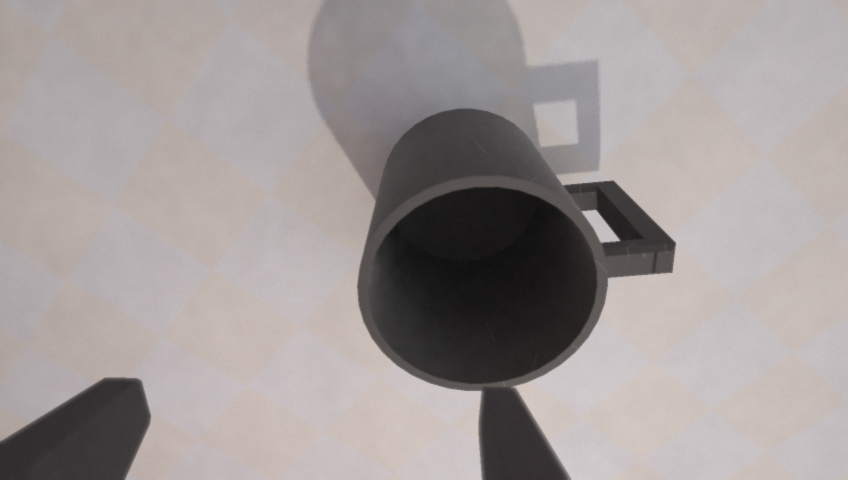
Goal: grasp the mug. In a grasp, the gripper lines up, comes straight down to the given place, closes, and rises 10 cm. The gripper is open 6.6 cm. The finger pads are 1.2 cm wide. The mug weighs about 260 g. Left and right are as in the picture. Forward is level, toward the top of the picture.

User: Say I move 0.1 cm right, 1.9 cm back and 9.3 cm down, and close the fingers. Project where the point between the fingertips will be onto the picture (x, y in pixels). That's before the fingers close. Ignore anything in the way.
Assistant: (370, 264)

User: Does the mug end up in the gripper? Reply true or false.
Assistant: true
